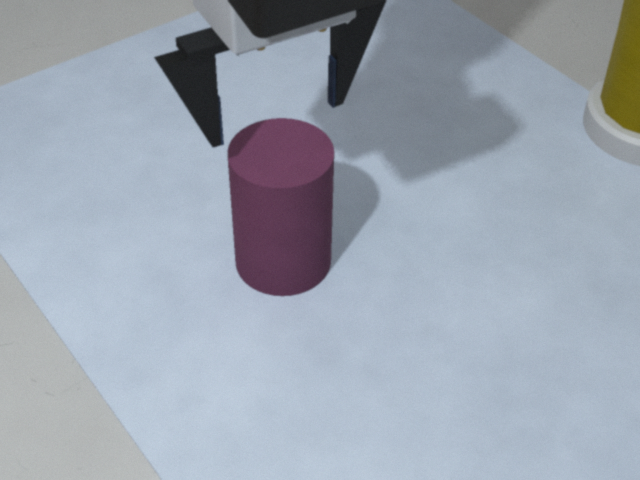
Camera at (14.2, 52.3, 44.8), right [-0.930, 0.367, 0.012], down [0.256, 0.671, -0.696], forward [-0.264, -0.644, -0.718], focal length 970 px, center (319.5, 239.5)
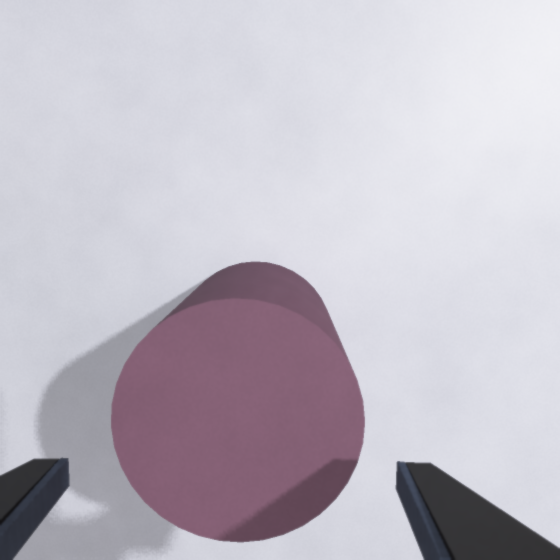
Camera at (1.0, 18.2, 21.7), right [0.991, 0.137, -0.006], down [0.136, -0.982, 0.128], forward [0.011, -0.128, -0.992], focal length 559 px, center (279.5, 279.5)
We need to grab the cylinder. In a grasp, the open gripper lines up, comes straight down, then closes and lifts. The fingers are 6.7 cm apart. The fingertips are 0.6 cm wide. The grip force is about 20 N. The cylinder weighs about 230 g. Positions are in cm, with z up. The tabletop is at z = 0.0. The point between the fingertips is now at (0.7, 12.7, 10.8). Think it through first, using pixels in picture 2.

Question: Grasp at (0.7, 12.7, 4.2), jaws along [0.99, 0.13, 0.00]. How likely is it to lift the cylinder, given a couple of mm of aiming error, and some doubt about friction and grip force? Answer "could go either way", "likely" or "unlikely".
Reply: Open fingertips: (147, 375) and (354, 377)
Their height above the table: 4.2 cm
Way in: clear.
The fingers overlap it by 4.8 cm from their tips.
Width at the pads: 5.9 cm
Once gripped, the pads press on it head-on.
Weight: about 230 g
Center of mass: (249, 369), 0.3 cm horizontally from the middle of where it's gripped
The pads can hold that.
Answer: likely
